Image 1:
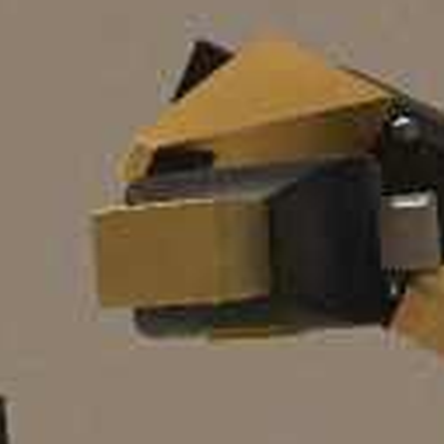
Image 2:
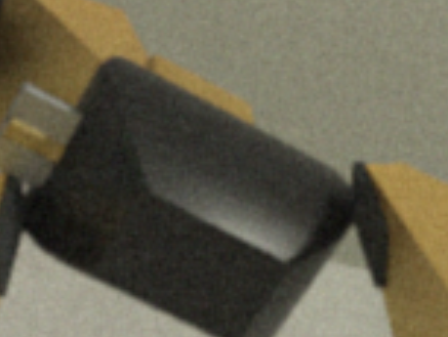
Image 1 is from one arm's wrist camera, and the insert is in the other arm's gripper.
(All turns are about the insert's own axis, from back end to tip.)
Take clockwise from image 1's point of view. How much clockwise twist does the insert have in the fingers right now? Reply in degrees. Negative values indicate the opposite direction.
-31
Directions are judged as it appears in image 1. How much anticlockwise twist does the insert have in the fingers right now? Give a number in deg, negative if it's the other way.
31
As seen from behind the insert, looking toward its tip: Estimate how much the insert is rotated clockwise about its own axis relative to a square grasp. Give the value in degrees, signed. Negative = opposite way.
31
